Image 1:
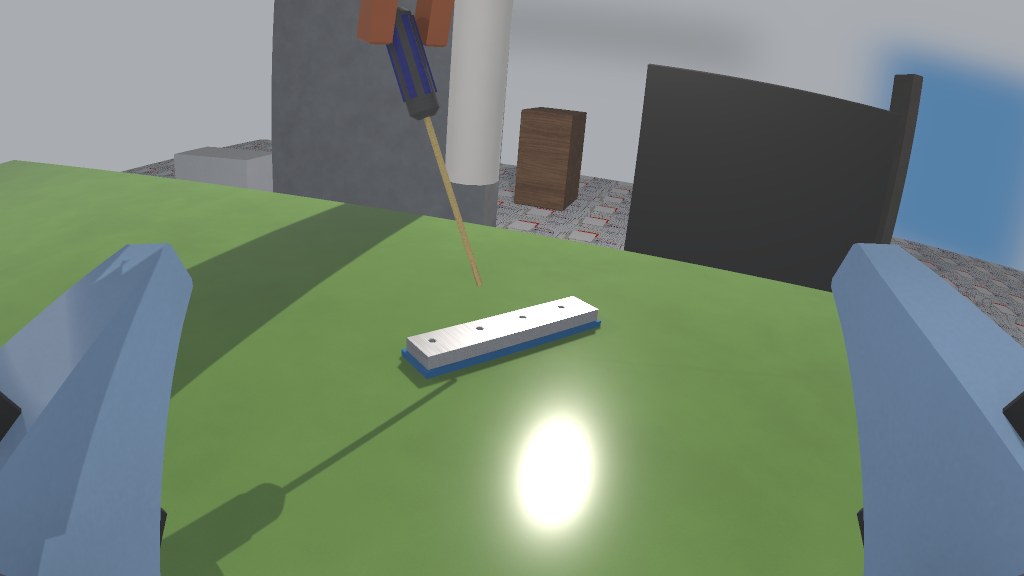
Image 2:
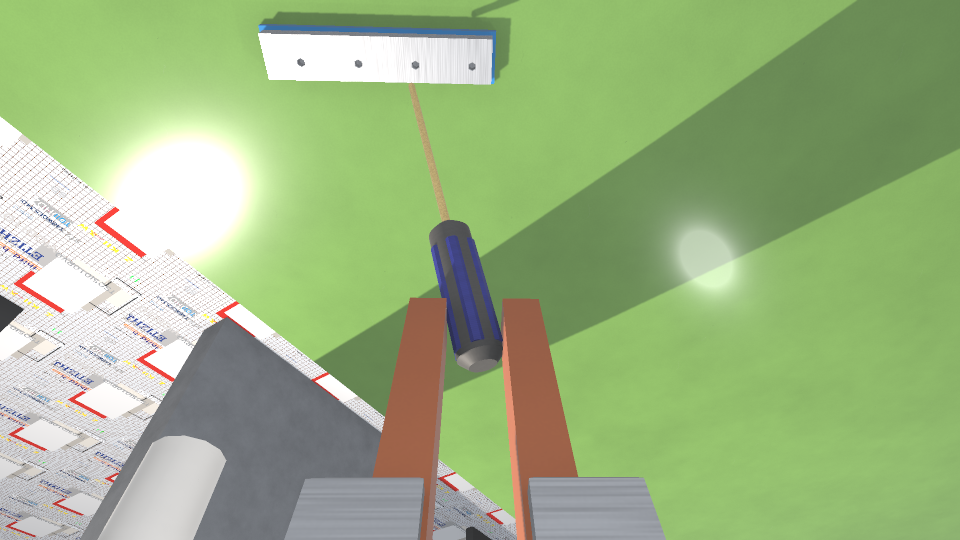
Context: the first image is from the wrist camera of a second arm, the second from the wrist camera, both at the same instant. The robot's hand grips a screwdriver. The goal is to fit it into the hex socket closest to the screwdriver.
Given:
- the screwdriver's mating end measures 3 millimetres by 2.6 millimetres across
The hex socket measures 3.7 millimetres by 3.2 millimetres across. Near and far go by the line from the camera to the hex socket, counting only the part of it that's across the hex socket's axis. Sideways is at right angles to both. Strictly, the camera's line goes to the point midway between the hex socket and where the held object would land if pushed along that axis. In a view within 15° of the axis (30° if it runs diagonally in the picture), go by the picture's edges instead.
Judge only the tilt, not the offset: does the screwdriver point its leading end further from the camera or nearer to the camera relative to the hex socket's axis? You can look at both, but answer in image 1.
Nearer
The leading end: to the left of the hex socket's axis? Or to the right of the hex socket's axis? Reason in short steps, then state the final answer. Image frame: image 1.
Leading end at (479, 285), hex socket at (479, 328)
Gap along the axis ≈ 22.4 mm
Pushed straight in, it lands at (477, 326)
Its miss has a component of 2.6 px to the left
Scale that way ≈ 2.0 px/mm
Offset = 2.6 / 2.0 = 1.3 mm
Final answer: Left
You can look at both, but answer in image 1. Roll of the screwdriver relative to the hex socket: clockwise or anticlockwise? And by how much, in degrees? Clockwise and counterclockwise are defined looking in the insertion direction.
Hard to tell from this view: somewhere between 15 degrees clockwise and 22 degrees anticlockwise. I'd look again from closer, or from another side.
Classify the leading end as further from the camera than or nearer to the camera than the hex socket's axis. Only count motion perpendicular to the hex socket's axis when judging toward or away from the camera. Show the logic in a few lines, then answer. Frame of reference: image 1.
Image 1: leading end at (479, 285), hex socket at (479, 328)
Image 2: leading end at (411, 85), hex socket at (415, 65)
Let g be the gap along the axis, d the offset away from image 1's camera, and s the offset to the right in image 1
s ≈ -1.3 mm
In image 1 it looks 20.8 mm out along the axis: 0.89 g + 0.45 d = 20.8
In image 2 it looks 8.5 mm out along the axis: 0.3 g + 0.92 d - 0.25 s = 8.5
Solving: g = 22.6 mm, d = 1.5 mm
Final answer: Further
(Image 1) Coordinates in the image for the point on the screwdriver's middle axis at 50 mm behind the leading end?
(448, 186)
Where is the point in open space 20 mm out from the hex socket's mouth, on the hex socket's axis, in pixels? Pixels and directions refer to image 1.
(482, 291)
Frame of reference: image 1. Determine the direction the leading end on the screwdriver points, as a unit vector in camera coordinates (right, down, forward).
[0.28, 0.92, 0.28]
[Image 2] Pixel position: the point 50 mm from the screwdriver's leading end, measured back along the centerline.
(431, 162)
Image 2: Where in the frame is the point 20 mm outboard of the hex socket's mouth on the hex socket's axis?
(411, 78)
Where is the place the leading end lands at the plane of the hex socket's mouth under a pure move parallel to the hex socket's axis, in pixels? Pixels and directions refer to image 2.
(415, 69)
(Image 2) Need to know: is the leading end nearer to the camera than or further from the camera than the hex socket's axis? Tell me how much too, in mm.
Further, 2.0 mm
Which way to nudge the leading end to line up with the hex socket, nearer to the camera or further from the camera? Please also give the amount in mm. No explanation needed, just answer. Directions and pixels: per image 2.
Nearer, 2.0 mm
